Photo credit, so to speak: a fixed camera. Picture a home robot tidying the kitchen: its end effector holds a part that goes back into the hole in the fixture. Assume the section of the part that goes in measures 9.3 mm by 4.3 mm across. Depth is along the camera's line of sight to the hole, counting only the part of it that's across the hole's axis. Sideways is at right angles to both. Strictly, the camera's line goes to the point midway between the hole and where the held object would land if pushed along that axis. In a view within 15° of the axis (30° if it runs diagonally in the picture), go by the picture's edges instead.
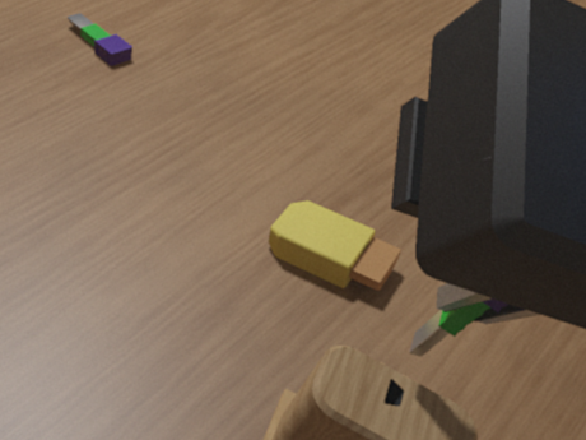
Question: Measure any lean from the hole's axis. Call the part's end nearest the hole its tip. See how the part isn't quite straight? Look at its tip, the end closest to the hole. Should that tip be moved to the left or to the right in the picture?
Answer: Right
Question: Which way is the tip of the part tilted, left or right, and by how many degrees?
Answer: Left, 8 degrees
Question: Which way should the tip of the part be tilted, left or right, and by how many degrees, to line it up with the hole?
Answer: Right, 8 degrees
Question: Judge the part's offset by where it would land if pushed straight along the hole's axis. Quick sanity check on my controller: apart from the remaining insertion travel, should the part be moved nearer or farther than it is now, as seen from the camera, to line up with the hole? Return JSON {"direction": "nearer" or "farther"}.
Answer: {"direction": "nearer"}
